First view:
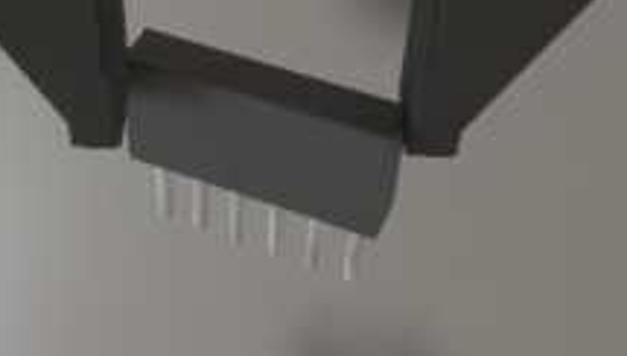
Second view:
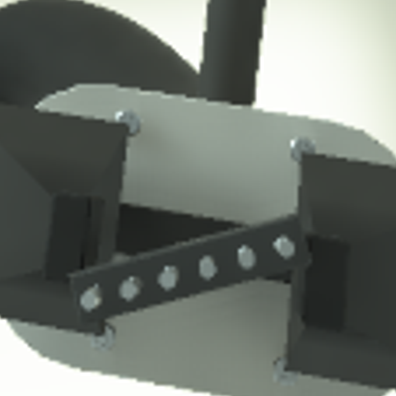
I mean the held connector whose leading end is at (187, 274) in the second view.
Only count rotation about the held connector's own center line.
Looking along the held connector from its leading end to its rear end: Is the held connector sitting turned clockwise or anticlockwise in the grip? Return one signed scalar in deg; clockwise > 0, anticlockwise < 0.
-22

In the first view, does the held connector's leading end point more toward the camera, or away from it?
Away

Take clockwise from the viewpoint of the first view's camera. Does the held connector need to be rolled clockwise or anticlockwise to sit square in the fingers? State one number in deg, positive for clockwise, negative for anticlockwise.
-22
